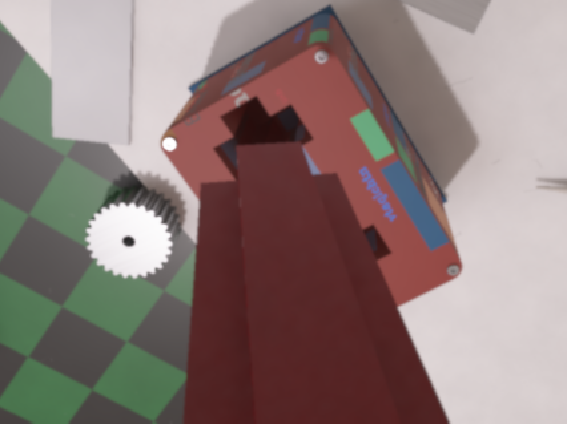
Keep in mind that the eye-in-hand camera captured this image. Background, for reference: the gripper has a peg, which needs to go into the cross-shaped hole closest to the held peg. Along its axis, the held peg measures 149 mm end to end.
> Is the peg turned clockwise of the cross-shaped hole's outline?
Yes.
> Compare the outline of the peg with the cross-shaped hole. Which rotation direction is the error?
Clockwise
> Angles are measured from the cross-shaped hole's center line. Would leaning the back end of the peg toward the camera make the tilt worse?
Yes
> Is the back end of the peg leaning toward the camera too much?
Yes
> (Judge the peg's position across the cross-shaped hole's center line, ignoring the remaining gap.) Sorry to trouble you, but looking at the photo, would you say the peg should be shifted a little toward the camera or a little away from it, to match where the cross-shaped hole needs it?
away
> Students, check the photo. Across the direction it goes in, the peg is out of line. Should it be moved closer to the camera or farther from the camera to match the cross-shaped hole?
Farther
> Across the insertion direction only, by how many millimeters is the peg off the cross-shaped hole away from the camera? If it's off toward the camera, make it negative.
-19 mm
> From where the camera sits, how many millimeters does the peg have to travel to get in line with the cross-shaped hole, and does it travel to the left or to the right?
9 mm, to the left
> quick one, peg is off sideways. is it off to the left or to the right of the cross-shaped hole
to the right
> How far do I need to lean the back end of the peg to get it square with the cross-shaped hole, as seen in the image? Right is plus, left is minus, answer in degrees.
-9°
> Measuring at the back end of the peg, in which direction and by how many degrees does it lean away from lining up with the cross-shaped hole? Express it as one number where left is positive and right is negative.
-9°
